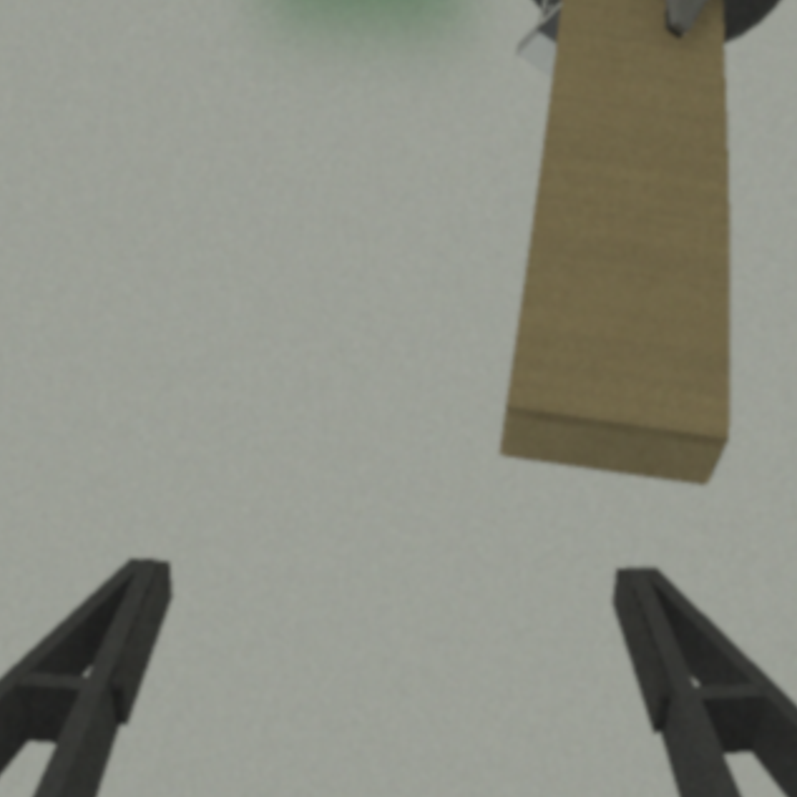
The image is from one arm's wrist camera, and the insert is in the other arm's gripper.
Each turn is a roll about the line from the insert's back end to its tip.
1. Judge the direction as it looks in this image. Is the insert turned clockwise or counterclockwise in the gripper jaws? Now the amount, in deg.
32° counterclockwise
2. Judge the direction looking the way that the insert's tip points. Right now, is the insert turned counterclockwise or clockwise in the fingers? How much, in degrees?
32° clockwise
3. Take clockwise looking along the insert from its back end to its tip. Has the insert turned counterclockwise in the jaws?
no
